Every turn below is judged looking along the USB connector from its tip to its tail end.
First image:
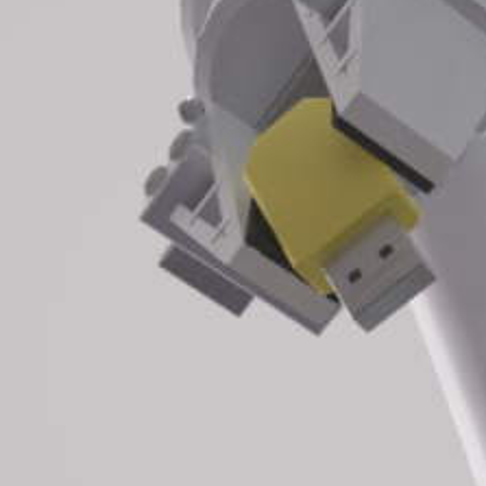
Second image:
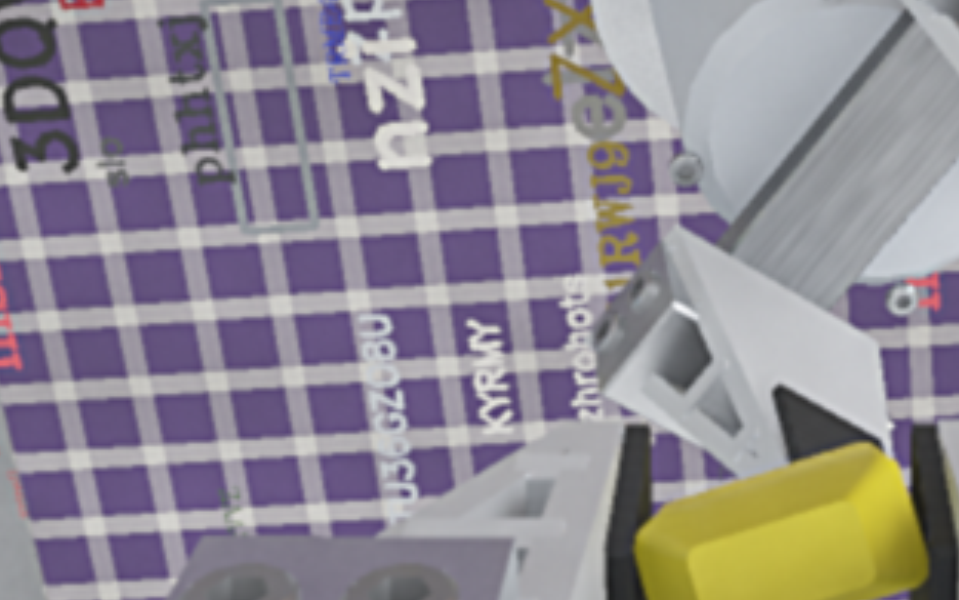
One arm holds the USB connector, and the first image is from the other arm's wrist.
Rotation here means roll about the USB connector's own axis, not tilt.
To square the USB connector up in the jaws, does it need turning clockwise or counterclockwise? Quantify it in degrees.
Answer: counterclockwise, 17°

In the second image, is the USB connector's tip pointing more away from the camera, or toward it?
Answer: away

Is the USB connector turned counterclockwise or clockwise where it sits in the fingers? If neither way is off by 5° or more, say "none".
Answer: clockwise

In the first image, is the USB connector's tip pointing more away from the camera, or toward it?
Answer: toward
